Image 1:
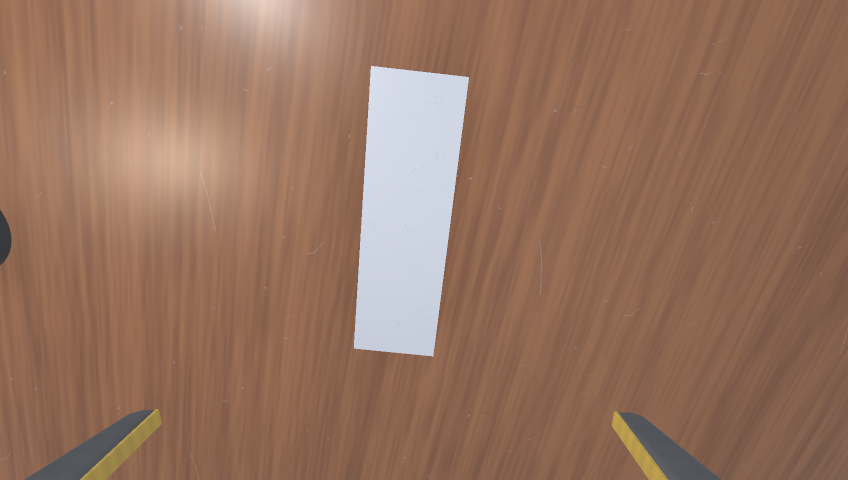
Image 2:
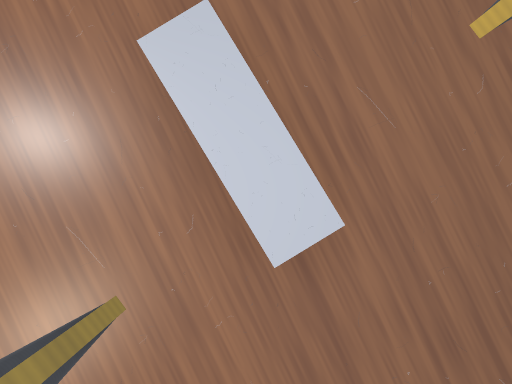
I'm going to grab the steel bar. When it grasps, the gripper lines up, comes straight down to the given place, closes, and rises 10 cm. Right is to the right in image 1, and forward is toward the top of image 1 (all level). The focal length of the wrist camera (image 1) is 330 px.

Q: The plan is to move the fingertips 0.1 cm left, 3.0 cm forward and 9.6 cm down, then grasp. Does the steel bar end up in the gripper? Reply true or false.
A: true

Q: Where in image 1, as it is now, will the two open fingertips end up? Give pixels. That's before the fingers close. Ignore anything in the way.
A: [297, 220] and [515, 220]
